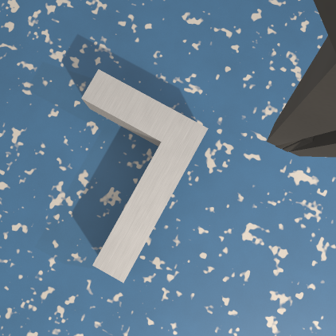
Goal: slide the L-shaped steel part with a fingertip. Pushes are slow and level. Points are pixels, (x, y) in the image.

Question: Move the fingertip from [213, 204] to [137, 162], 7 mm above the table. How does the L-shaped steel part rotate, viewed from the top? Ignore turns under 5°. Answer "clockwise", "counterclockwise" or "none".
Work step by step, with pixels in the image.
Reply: In the image, it goes mostly left.
The center of mass is at [144, 165].
The push's line passes through the center of mass.
Pushing left, through the center of mass, slides it with almost no turn.
Answer: none
